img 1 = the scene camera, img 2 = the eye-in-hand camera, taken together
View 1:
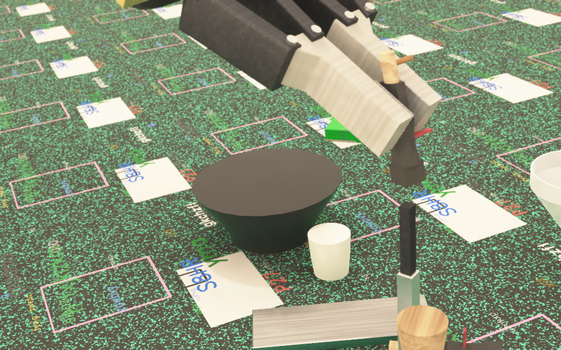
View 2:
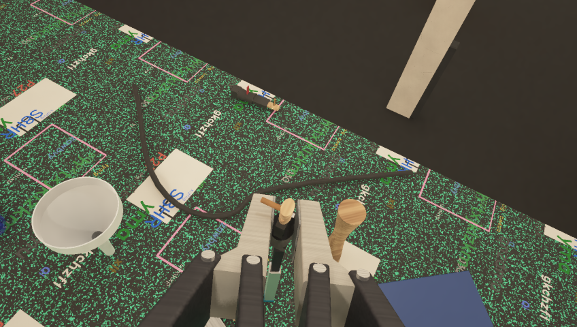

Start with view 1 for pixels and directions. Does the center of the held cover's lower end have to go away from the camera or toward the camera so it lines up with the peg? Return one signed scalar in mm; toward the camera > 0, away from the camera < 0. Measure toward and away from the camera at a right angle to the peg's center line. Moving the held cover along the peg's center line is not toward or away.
0.8

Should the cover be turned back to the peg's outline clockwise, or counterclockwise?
counterclockwise

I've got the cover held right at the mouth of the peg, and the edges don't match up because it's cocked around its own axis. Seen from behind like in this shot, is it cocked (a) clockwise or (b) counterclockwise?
a

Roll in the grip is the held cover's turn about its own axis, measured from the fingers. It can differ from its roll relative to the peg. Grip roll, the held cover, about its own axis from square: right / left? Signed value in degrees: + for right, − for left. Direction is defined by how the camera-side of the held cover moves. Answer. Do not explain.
-18.8

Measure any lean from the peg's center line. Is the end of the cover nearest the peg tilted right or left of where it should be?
right

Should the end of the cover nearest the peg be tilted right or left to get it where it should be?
left

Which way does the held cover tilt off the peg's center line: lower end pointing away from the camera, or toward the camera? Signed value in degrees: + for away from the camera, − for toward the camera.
-6.1

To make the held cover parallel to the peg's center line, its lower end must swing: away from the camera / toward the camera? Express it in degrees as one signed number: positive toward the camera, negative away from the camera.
-6.1
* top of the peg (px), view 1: [407, 205]
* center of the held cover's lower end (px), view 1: [409, 181]
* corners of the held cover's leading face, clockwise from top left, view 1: [391, 182], [411, 174], [427, 179], [406, 188]
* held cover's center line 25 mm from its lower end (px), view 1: [399, 126]
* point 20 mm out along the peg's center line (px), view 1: [406, 163]
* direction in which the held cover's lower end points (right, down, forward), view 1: [0.21, 0.93, 0.31]
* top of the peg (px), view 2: [279, 247]
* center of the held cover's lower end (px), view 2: [279, 238]
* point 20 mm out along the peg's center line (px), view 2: [282, 232]
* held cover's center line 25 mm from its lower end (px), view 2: [282, 227]
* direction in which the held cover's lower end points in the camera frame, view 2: [-0.08, 0.41, 0.91]
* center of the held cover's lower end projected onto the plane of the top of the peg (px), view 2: [277, 246]
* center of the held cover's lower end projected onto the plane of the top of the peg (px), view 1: [409, 204]

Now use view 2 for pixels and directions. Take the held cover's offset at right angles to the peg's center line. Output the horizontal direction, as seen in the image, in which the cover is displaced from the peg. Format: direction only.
left
